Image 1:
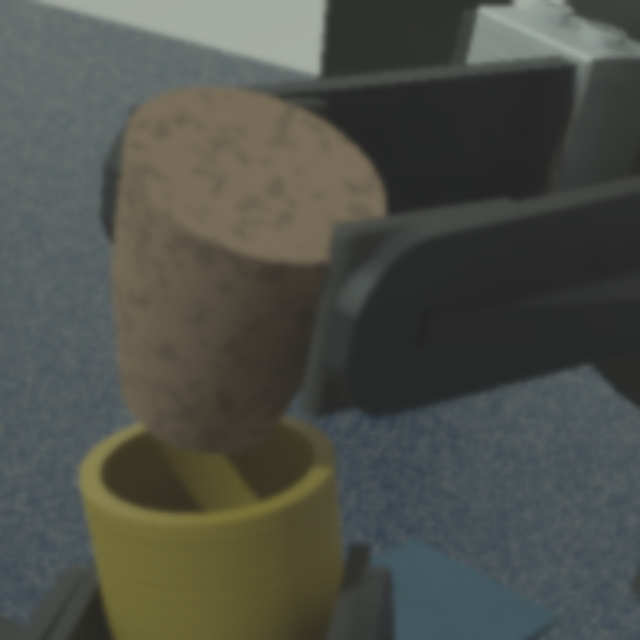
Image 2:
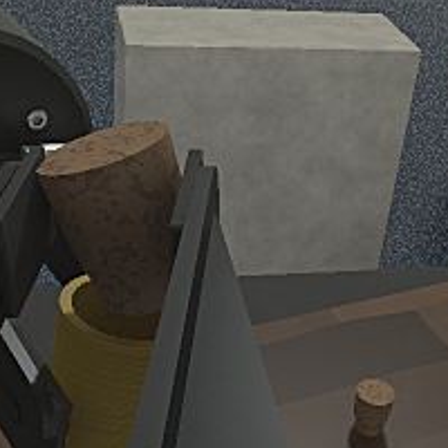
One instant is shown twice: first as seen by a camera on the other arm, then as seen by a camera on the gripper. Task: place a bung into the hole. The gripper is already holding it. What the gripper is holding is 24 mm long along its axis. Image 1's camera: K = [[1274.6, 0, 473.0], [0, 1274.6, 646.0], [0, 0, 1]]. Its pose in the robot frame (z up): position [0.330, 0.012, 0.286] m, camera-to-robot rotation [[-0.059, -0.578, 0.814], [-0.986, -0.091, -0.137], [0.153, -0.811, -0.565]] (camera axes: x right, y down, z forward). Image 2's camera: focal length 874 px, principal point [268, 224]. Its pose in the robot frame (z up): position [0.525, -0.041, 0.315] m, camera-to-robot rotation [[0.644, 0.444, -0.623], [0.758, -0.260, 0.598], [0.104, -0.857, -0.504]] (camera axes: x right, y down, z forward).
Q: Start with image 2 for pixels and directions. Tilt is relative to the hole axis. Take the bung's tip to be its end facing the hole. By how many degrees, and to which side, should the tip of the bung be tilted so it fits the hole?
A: 28° to the left
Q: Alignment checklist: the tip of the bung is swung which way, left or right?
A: right
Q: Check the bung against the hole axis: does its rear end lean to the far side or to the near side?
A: Far side
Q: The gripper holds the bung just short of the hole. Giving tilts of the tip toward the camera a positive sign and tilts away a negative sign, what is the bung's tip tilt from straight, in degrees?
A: +3°
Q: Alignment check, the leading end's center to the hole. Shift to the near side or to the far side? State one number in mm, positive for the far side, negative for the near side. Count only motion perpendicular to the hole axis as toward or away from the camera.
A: 3
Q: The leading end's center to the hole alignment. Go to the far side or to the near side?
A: Far side
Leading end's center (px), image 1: [201, 394]
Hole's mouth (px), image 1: [208, 461]
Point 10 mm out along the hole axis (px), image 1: [193, 354]
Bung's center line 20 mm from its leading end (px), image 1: [248, 212]
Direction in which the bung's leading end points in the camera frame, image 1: [-0.34, 0.55, 0.76]
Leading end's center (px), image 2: [153, 291]
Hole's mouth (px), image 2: [132, 306]
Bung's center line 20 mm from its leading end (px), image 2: [110, 171]
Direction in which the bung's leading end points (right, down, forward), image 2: [0.25, 0.89, 0.38]
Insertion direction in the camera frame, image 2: [-0.22, 0.89, 0.40]
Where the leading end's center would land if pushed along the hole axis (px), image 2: [147, 318]
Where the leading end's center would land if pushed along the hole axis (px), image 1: [208, 442]
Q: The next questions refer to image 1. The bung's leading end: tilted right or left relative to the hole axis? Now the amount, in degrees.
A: Left, 16°
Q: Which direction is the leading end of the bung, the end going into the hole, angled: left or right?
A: left
